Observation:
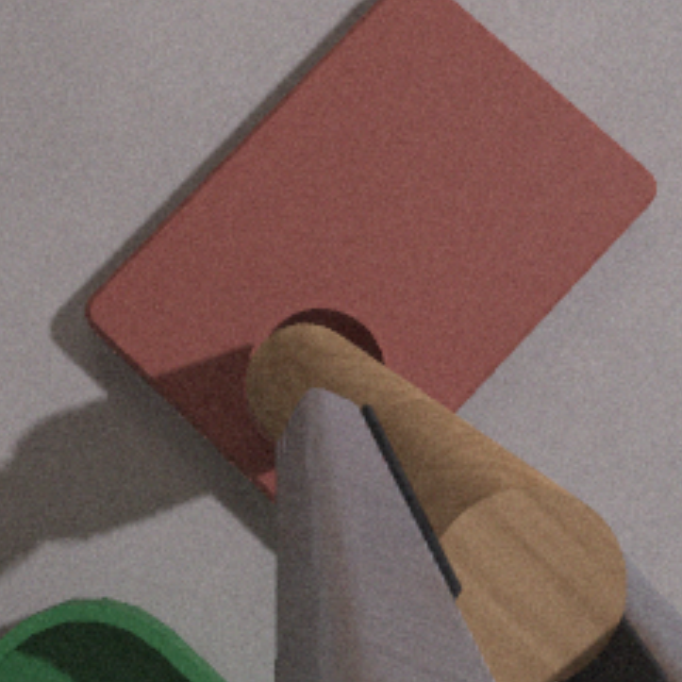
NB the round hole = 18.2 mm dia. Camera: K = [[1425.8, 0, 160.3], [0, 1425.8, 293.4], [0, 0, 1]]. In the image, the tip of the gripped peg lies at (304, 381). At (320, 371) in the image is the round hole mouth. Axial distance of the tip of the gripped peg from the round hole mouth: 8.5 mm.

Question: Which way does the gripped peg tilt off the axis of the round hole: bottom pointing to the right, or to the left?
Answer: Left

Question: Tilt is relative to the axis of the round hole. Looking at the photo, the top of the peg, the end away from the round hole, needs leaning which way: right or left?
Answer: left

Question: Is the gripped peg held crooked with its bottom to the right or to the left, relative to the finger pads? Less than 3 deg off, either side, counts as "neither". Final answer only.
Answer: neither

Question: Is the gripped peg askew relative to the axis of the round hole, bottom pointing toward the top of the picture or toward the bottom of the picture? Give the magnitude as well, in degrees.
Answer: 16 deg up

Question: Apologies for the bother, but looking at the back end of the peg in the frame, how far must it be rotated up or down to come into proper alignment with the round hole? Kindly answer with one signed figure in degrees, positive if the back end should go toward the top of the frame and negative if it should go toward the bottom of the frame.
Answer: +16°

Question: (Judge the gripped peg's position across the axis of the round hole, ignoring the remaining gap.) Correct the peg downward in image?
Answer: No

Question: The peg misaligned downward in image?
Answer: Yes
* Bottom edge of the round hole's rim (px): (322, 435)
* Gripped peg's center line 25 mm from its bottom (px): (344, 419)
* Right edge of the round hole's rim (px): (384, 371)
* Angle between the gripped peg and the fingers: 9 deg
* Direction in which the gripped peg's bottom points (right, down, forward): [-0.09, -0.12, 0.99]
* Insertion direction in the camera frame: [0.03, 0.15, 0.99]
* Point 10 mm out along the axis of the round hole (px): (326, 364)
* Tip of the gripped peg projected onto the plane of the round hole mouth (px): (300, 387)
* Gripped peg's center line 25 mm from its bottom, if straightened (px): (317, 362)
